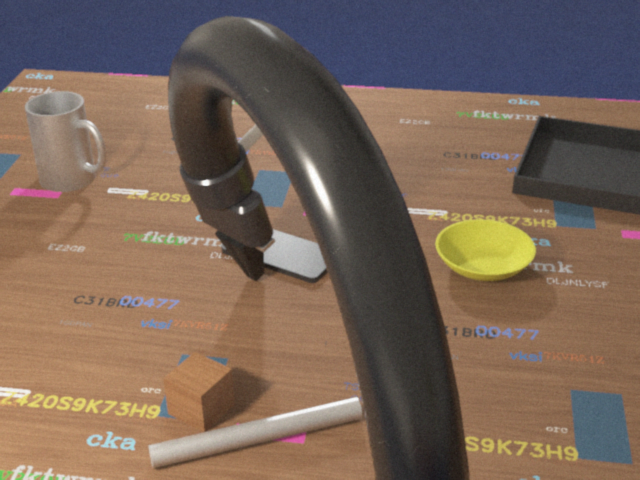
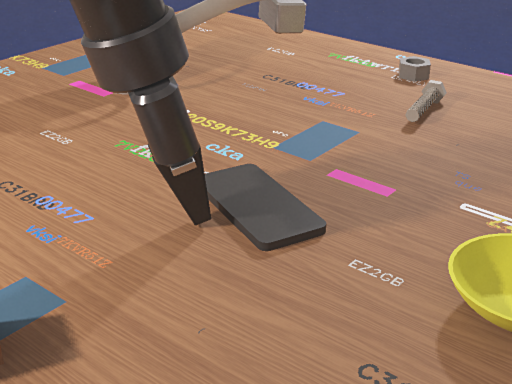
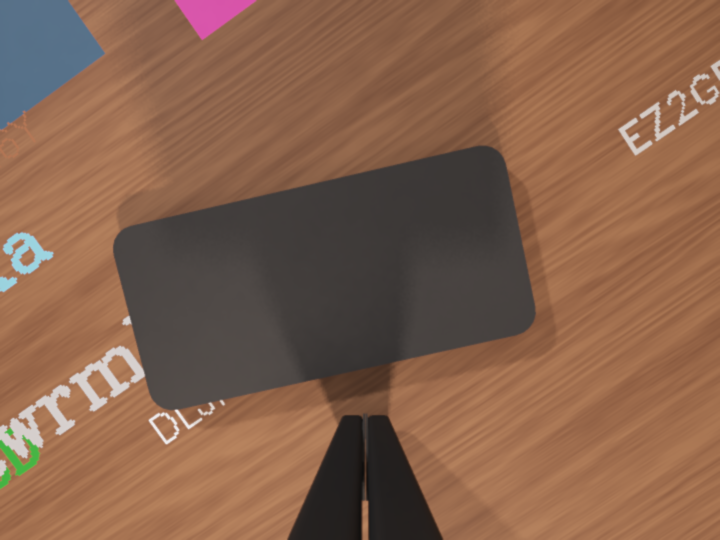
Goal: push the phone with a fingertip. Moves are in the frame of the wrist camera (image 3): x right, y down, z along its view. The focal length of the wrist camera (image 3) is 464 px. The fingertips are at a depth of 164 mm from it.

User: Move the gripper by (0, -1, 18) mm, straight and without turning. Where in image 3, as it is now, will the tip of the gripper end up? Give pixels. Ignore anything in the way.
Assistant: (365, 412)

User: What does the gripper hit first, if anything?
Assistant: The table

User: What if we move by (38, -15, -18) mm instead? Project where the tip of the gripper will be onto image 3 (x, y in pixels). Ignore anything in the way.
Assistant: (486, 404)
